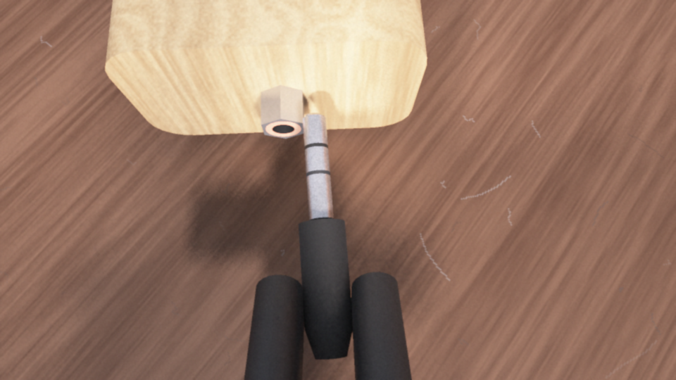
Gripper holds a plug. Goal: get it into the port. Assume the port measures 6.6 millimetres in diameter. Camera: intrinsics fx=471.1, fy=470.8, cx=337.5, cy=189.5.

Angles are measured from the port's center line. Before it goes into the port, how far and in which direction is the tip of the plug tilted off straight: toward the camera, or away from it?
3° toward the camera
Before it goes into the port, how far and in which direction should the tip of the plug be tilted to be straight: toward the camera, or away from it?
3° away from the camera
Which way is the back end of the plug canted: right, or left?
It's canted right.
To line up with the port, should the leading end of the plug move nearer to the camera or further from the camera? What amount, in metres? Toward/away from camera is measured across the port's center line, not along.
Further, 0.009 m
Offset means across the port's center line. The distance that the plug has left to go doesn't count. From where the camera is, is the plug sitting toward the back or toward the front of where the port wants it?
front
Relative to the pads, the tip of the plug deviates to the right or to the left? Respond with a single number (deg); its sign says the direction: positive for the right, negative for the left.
-3
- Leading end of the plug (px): (314, 115)
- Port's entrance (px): (283, 129)
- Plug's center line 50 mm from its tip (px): (327, 302)
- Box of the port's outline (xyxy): [272, 124, 294, 133]
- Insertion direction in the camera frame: [-0.05, -0.96, 0.29]
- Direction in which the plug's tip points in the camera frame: [-0.08, -0.97, 0.24]
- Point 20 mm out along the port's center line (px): (284, 194)
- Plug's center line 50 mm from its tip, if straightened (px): (320, 302)
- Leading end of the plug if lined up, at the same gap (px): (283, 130)
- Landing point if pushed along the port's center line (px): (314, 114)
